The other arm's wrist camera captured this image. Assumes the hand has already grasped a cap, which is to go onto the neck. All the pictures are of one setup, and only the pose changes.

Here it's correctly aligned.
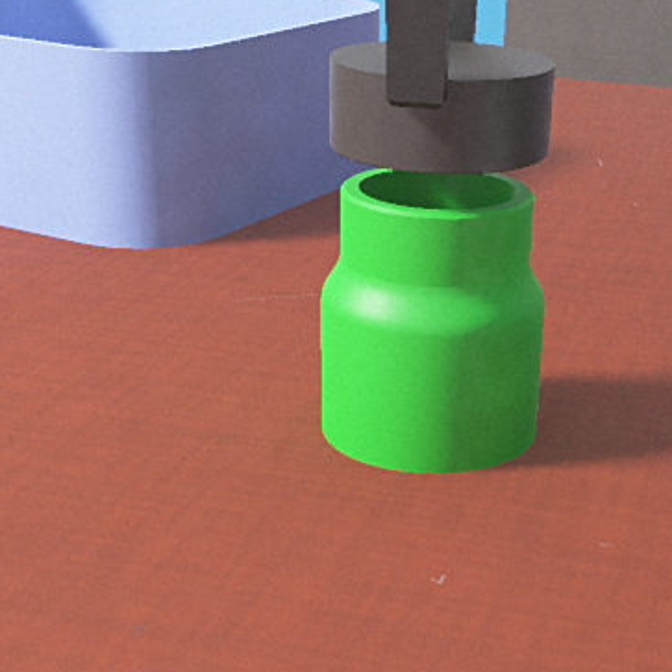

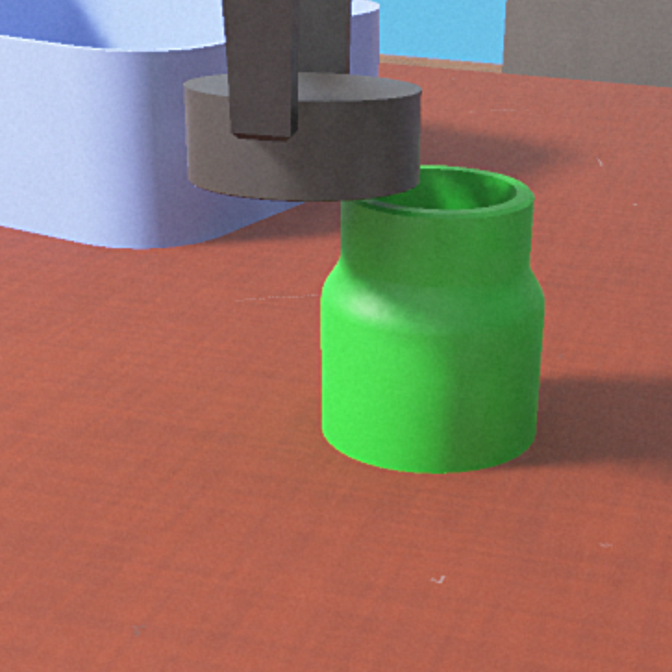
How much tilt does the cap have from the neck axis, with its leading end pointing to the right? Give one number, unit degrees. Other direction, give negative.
0

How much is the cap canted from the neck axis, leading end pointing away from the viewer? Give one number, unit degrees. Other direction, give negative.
-4

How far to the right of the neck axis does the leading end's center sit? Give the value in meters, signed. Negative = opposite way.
-0.026

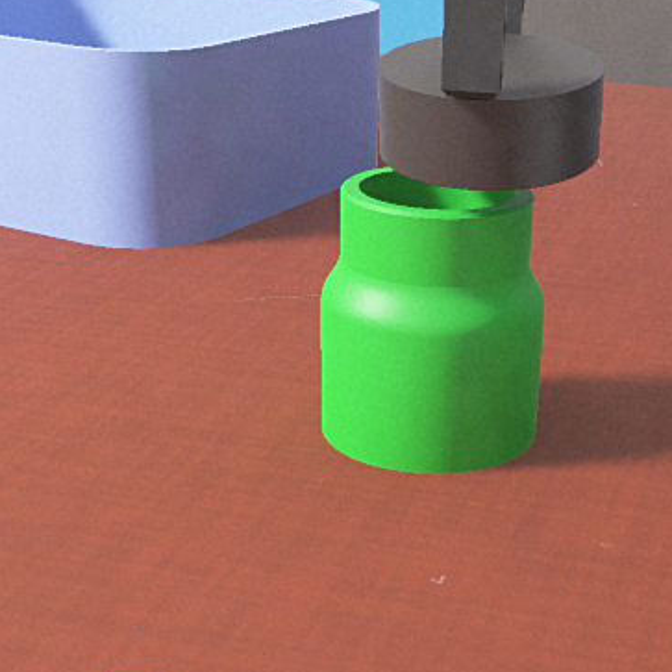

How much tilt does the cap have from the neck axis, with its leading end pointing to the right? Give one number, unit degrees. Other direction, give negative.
2

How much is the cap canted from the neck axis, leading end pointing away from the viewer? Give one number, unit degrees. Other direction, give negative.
7

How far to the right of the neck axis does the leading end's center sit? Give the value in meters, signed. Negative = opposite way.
0.010

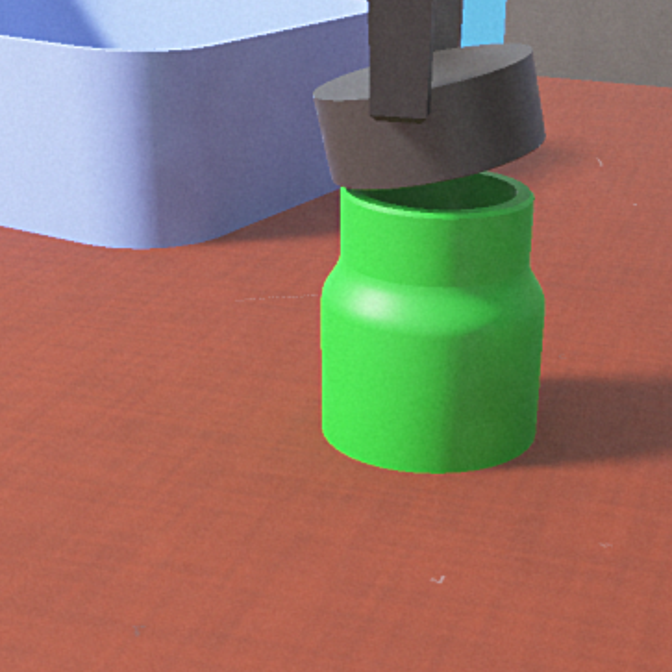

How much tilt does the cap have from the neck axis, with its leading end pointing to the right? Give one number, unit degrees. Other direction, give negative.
13

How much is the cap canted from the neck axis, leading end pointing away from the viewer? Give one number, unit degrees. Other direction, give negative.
-1

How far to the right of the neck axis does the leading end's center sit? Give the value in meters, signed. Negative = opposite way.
0.000

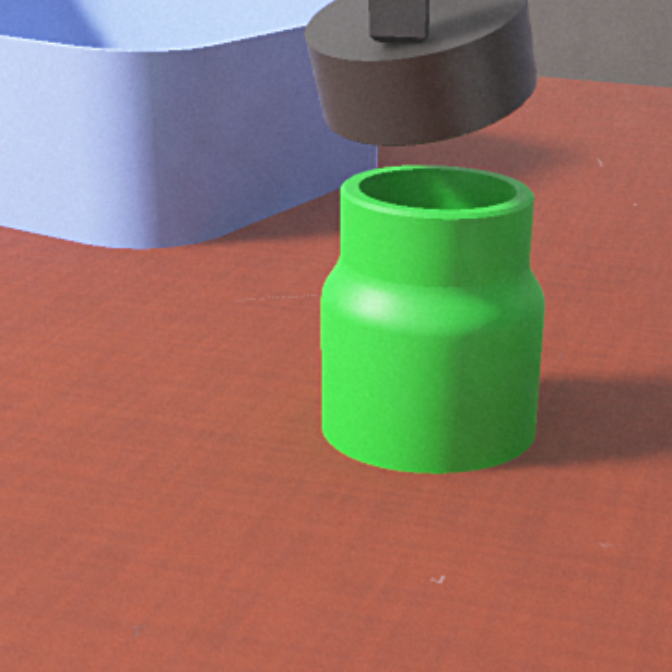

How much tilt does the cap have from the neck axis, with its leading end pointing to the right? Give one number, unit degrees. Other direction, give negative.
12

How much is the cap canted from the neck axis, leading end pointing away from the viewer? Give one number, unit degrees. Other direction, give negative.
13

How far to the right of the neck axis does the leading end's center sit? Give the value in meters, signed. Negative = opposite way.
-0.002

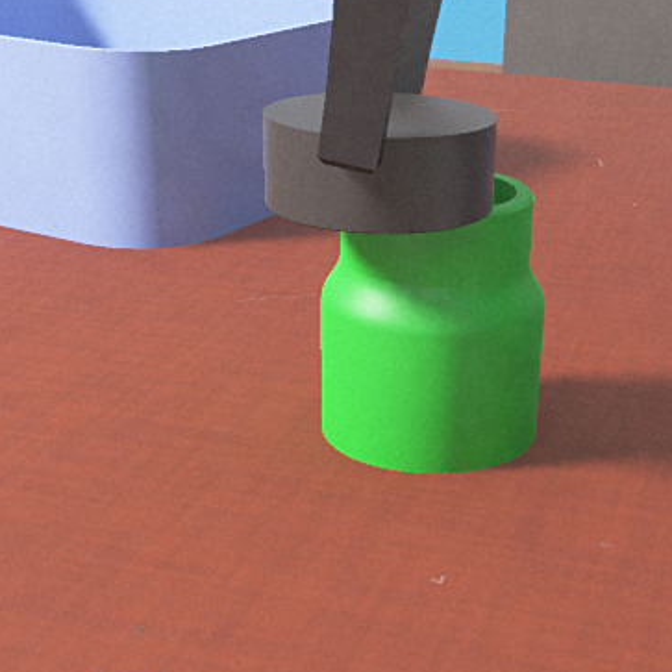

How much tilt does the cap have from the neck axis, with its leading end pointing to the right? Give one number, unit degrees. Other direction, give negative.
0

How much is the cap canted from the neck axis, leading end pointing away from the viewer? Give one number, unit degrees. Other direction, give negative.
-1

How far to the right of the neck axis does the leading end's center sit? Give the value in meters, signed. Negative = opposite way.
-0.011

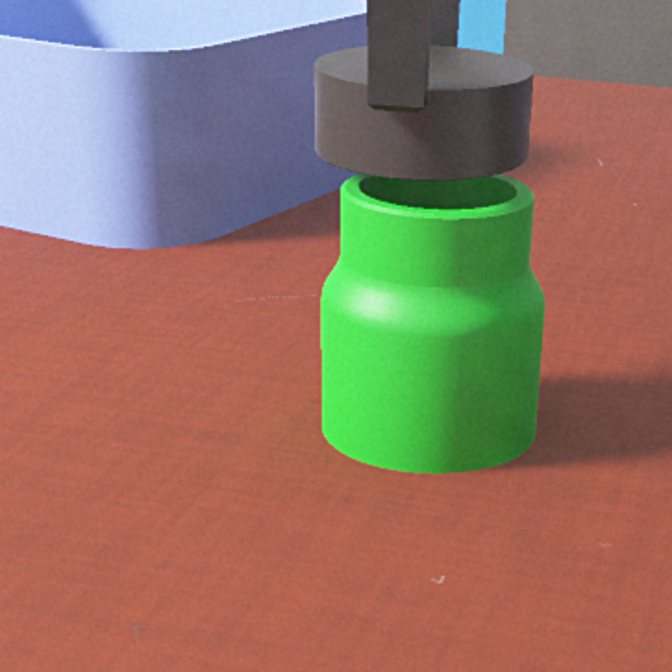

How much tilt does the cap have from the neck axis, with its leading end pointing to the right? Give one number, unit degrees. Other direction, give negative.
0

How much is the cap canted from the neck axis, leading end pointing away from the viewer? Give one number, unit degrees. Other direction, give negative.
1

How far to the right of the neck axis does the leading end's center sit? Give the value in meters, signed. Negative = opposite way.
-0.003
